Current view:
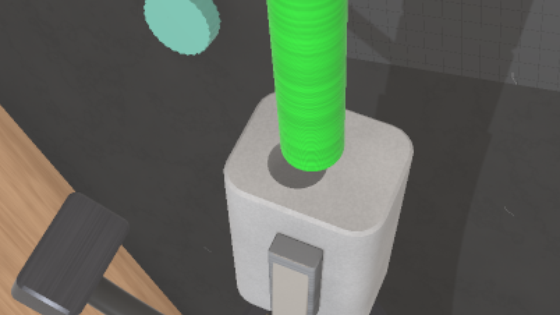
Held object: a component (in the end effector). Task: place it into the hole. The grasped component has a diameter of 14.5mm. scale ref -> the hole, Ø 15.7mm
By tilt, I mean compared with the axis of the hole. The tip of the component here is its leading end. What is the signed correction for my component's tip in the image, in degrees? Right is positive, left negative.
-2.5°

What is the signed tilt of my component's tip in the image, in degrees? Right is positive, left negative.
2.5°

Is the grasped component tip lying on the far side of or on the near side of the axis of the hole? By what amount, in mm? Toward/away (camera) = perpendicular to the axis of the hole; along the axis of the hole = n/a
near side, 13 mm
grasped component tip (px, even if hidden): [312, 146]
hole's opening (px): [297, 162]
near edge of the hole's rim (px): [296, 188]
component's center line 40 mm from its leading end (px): [308, 29]
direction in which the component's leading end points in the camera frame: [0.05, 0.47, 0.88]
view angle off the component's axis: 32.9°
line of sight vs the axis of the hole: 32.7°
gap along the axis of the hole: 27 mm
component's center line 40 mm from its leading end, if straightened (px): [317, 27]
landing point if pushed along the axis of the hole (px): [310, 206]
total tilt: 2.6°
